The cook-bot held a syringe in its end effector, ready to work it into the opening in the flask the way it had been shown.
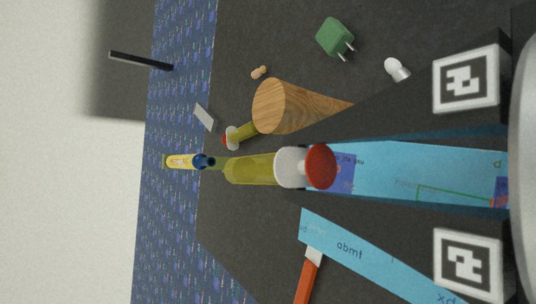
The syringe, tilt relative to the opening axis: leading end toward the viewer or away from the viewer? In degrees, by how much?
Toward, 2.2°
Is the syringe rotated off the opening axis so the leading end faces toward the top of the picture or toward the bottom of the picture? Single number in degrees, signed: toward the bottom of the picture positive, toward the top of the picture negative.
3.0
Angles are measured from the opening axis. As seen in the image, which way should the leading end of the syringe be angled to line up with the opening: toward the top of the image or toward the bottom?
top
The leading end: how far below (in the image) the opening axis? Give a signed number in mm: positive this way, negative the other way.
7.9
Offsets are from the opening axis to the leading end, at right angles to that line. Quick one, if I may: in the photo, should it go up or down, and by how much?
Up, 7.9 mm
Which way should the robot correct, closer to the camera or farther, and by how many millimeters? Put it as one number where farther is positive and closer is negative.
-7.7 mm
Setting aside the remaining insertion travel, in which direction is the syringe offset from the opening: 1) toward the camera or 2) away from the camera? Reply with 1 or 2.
2
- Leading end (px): (223, 171)
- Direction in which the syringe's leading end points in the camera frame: [-0.63, 0.08, 0.78]
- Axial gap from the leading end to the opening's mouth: 7.4 mm
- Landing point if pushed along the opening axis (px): (219, 171)
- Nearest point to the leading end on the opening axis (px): (215, 161)
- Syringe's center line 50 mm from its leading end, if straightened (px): (256, 173)
